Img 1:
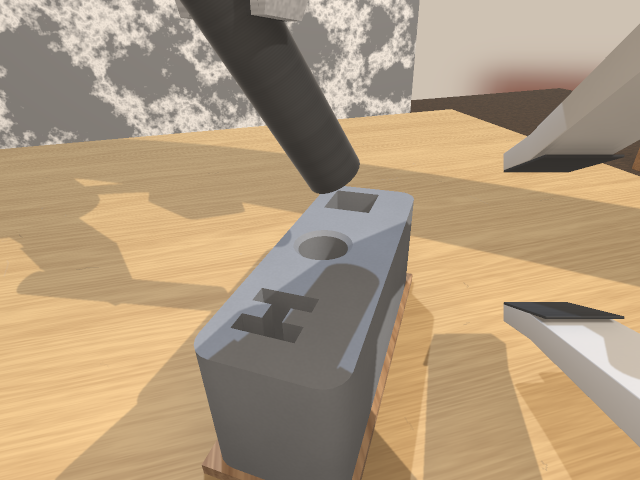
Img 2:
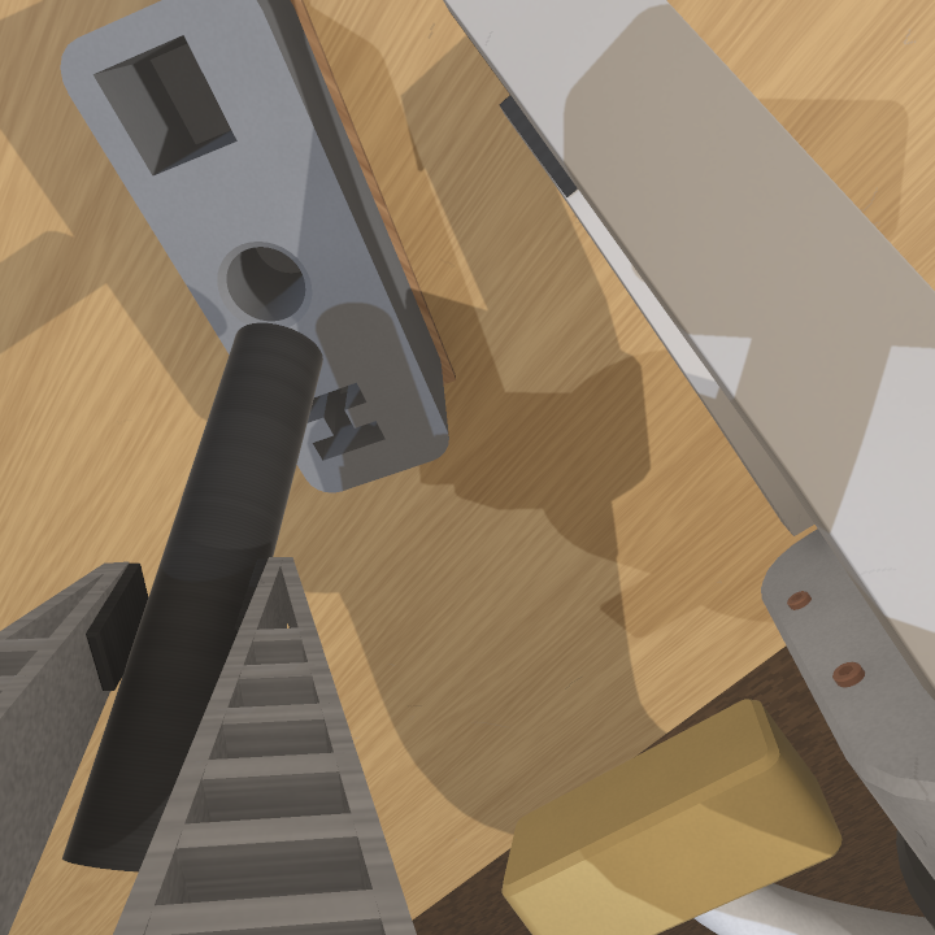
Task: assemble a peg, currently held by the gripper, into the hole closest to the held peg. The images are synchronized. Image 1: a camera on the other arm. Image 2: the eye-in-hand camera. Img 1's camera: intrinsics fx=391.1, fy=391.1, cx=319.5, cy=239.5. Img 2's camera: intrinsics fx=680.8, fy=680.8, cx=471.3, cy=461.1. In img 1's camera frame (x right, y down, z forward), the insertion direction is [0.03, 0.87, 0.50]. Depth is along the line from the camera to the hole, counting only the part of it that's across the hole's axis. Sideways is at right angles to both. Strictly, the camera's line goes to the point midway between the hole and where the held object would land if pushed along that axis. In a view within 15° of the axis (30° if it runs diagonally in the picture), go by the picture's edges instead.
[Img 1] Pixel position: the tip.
[333, 173]

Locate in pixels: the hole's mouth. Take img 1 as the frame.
[323, 244]

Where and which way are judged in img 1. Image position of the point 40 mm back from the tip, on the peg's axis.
[253, 42]

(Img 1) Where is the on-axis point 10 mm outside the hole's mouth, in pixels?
[322, 217]

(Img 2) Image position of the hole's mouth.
[265, 287]

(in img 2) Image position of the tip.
[279, 350]

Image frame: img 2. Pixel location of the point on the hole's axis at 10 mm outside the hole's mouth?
[257, 305]

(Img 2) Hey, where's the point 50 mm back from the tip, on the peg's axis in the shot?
[201, 618]

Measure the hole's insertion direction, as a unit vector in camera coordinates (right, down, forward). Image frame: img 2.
[-0.08, -0.56, 0.82]

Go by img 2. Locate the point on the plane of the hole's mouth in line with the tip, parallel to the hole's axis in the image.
[297, 297]

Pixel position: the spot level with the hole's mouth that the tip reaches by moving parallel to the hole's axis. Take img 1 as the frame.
[334, 253]

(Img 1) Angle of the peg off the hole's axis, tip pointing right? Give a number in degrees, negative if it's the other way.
26

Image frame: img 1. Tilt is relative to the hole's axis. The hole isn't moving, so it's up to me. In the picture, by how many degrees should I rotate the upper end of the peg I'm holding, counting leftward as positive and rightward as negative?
-26°

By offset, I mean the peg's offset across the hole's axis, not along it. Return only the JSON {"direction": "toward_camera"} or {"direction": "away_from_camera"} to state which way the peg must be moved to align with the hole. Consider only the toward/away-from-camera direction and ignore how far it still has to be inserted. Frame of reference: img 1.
{"direction": "away_from_camera"}

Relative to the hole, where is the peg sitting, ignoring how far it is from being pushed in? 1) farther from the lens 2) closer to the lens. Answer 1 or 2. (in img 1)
2

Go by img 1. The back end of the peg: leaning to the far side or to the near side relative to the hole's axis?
near side

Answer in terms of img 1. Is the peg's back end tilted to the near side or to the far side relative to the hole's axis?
near side
